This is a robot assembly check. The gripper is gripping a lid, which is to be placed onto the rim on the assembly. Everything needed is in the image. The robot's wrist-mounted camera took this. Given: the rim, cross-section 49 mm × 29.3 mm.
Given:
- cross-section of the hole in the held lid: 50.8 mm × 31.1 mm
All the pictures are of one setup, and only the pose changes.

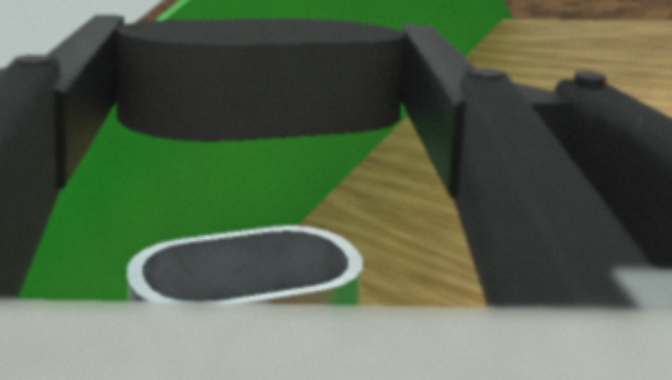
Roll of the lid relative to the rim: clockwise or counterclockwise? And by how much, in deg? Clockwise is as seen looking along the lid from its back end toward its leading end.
Counterclockwise, 2°
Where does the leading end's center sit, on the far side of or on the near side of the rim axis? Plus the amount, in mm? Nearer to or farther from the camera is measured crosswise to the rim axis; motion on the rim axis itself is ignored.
Near side, 6.0 mm
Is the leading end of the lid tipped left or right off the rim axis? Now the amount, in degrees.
0°
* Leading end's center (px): (261, 115)
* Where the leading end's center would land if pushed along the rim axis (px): (256, 277)
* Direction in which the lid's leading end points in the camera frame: [-0.04, 0.99, 0.13]

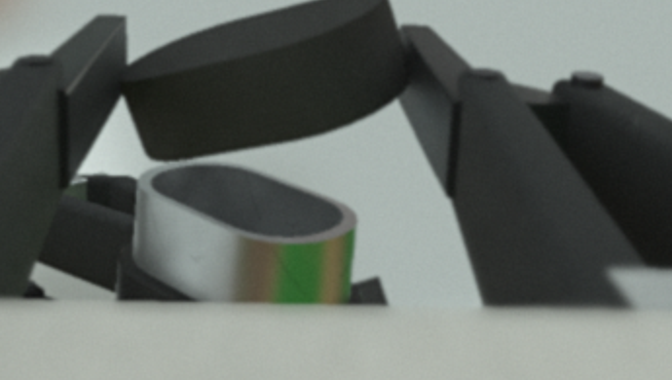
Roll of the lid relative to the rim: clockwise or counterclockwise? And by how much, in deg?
Counterclockwise, 18°
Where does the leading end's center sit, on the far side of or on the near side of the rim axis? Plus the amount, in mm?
Near side, 5.0 mm
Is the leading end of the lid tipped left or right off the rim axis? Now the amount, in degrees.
Right, 24°
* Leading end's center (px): (276, 113)
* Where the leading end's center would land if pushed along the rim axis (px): (267, 208)
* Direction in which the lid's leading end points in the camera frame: [0.31, 0.93, 0.19]

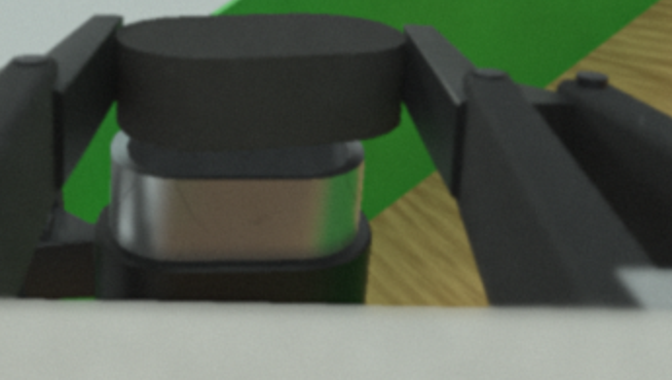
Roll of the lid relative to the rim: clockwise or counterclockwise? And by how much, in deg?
Counterclockwise, 10°
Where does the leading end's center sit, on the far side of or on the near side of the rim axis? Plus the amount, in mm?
Far side, 0.4 mm
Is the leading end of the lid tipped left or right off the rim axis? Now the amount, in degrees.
Right, 1°
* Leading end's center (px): (261, 116)
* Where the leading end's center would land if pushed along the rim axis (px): (259, 146)
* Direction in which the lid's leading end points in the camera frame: [-0.04, 0.98, 0.22]

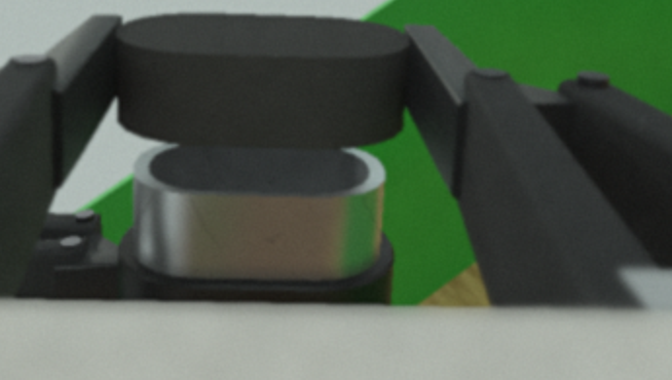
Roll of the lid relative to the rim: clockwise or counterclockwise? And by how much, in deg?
0°
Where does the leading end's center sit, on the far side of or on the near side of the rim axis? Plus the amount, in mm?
0.0 mm
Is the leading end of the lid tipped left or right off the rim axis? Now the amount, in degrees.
0°
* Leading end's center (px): (261, 116)
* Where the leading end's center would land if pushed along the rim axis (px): (259, 166)
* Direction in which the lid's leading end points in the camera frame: [-0.04, 0.98, 0.22]

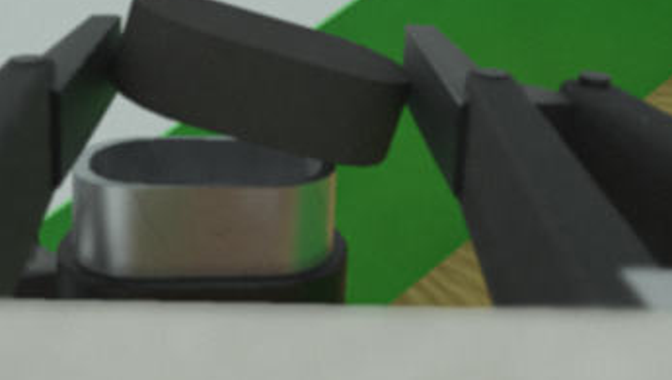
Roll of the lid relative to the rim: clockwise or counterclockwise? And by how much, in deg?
Counterclockwise, 1°
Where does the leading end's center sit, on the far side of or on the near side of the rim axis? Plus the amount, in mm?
Far side, 5.6 mm
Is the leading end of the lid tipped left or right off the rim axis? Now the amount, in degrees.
Left, 16°
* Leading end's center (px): (250, 113)
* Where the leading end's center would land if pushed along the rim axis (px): (249, 150)
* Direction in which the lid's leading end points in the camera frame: [-0.30, 0.94, 0.17]

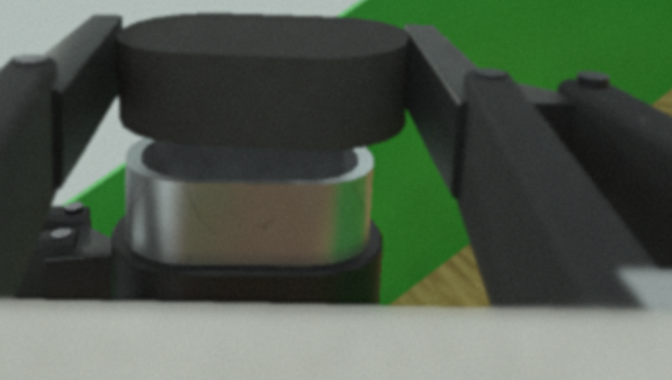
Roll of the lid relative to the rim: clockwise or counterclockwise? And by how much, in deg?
Clockwise, 12°
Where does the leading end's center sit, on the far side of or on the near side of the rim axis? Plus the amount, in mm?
Near side, 3.2 mm
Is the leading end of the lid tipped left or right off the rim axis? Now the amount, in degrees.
Right, 2°
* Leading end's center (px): (263, 116)
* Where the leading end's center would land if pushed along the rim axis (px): (261, 161)
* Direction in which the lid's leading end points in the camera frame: [0.00, 0.98, 0.22]

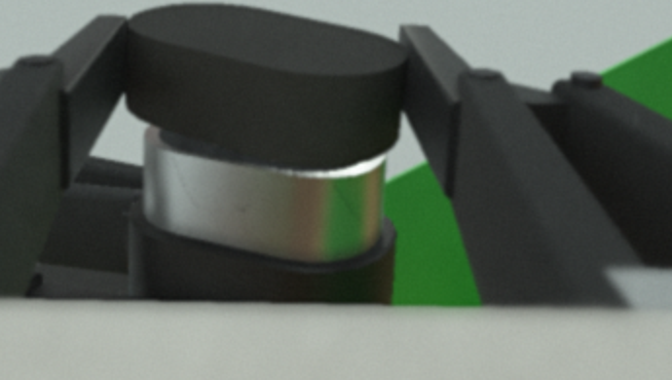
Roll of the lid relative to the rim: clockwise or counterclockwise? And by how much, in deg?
Clockwise, 7°
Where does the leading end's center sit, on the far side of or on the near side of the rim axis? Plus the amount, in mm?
Near side, 2.4 mm
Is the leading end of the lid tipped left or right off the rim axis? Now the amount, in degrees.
Left, 2°
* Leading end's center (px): (259, 116)
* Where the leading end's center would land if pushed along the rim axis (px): (258, 143)
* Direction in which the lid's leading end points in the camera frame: [-0.08, 0.96, 0.25]

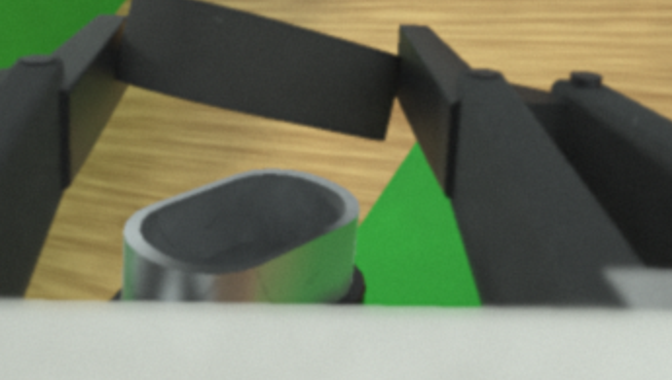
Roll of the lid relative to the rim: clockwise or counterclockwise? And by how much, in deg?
Clockwise, 16°
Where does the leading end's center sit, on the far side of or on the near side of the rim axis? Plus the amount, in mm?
Far side, 5.8 mm
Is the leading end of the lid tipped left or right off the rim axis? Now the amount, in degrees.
Left, 10°
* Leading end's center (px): (253, 110)
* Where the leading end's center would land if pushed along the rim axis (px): (246, 201)
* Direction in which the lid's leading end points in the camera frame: [-0.23, 0.97, -0.06]
